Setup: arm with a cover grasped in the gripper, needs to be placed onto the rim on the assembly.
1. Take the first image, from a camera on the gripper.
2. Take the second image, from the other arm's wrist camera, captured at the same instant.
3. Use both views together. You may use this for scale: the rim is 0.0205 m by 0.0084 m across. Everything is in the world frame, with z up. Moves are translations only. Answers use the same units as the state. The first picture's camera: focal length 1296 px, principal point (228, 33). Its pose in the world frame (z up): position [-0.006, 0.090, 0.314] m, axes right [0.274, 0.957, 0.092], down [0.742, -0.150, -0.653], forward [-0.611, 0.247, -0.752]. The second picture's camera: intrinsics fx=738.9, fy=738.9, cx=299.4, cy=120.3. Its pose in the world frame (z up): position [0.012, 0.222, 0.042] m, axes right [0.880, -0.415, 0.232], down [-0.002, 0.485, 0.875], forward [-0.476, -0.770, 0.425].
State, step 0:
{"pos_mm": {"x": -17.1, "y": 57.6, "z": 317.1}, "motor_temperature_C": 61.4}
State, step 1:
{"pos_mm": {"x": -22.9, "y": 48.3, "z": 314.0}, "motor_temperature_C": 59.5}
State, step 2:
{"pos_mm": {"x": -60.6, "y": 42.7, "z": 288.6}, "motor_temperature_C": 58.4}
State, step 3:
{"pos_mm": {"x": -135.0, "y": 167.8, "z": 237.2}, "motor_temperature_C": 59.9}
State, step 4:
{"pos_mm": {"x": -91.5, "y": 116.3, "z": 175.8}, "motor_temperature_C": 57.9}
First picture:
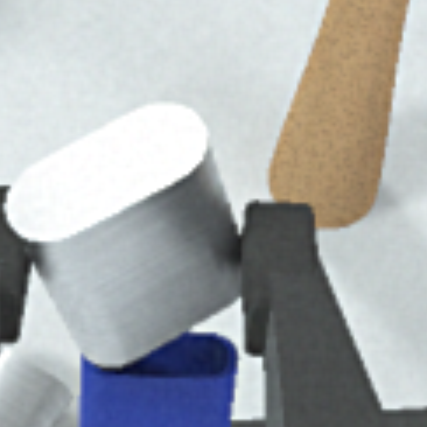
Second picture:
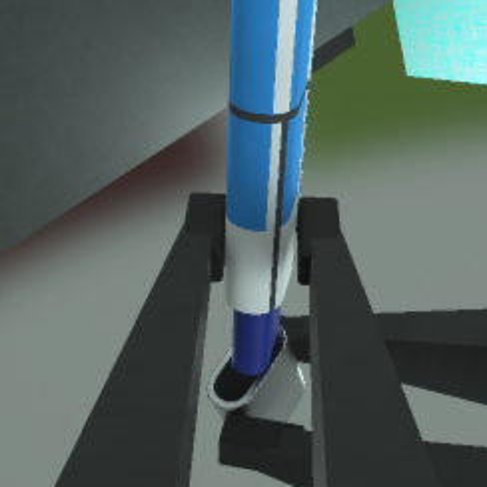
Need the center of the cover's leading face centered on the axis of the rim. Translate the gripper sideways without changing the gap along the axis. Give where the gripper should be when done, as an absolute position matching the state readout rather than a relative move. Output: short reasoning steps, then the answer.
Now at {"x": -91.5, "y": 116.3, "z": 175.8}
Move by {"x": 1.9, "y": -0.4, "z": 0.6}
x: -91.5 + 1.9 = -89.6
y: 116.3 - 0.4 = 115.9
z: 175.8 + 0.6 = 176.4
Final answer: {"x": -89.6, "y": 115.9, "z": 176.4}
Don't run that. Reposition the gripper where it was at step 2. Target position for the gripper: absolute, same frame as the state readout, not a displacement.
{"x": -60.6, "y": 42.7, "z": 288.6}
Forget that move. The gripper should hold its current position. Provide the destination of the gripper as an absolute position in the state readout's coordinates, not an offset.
{"x": -91.5, "y": 116.3, "z": 175.8}
